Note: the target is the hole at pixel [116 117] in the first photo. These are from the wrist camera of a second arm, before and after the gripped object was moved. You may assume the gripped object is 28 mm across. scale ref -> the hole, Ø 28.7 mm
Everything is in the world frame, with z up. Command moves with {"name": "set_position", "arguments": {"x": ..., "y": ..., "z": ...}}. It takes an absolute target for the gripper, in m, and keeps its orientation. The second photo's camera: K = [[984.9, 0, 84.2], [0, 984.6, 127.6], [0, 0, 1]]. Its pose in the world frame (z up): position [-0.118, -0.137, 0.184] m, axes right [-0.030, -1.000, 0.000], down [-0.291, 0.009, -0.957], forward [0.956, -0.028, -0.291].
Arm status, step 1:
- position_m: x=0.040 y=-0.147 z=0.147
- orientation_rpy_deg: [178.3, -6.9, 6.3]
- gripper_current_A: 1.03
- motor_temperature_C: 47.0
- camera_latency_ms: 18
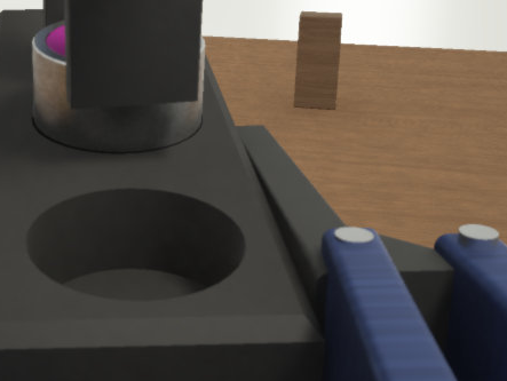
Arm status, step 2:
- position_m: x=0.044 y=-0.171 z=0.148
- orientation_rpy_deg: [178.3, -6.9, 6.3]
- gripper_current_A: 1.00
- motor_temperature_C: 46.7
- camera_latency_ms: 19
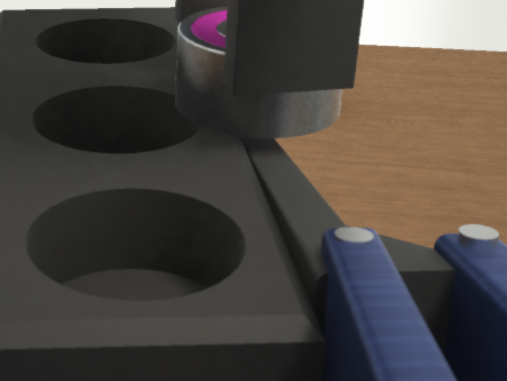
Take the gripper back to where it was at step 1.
{"name": "set_position", "arguments": {"x": 0.040, "y": -0.147, "z": 0.147}}
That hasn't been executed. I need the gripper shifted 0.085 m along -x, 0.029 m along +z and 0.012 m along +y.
{"name": "set_position", "arguments": {"x": -0.041, "y": -0.159, "z": 0.177}}
